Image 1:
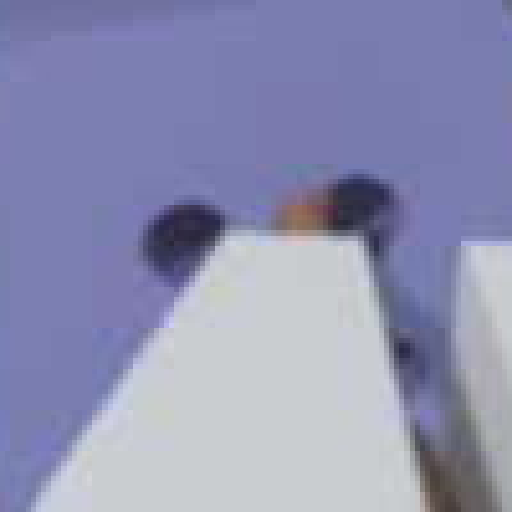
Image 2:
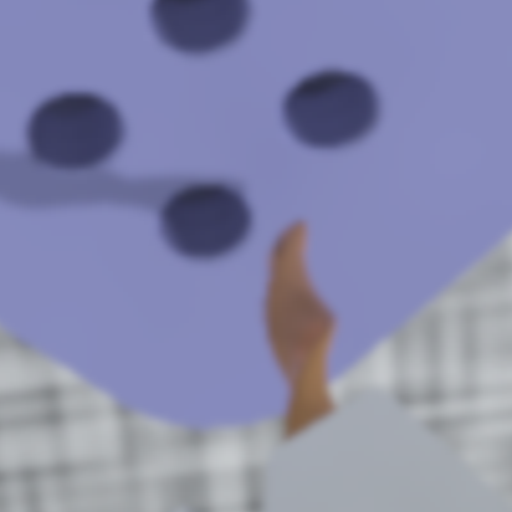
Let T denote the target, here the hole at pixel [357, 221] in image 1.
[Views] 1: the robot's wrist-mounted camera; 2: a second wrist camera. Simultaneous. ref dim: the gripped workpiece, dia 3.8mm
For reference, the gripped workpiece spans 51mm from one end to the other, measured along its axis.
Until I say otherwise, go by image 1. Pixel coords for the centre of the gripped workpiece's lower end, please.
(301, 204)

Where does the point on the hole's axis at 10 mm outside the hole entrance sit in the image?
(382, 292)

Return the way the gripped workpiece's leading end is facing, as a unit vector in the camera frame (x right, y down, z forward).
[-0.03, -0.22, 0.98]

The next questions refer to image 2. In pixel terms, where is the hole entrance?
(204, 225)

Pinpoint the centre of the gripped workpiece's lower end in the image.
(287, 246)

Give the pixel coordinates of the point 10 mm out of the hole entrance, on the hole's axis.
(228, 343)

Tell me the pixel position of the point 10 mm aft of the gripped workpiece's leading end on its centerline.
(309, 370)

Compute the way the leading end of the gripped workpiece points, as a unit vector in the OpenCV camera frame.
[0.00, -0.53, 0.85]

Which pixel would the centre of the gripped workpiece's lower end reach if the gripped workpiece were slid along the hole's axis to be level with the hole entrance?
(279, 214)

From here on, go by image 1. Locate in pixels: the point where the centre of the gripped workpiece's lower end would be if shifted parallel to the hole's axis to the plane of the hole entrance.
(296, 185)

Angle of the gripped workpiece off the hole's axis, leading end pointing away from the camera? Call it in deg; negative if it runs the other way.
-2

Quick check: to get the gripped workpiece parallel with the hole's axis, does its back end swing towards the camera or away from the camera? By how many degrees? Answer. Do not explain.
towards, 2 degrees

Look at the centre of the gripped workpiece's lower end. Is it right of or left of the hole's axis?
left

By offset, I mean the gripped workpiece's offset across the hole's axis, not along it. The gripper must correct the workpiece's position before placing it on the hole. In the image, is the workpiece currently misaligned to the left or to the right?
To the left

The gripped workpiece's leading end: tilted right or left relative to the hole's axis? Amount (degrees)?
left, 2 degrees

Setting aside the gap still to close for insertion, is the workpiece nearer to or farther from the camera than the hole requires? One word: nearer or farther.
nearer

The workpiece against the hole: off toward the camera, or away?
toward the camera
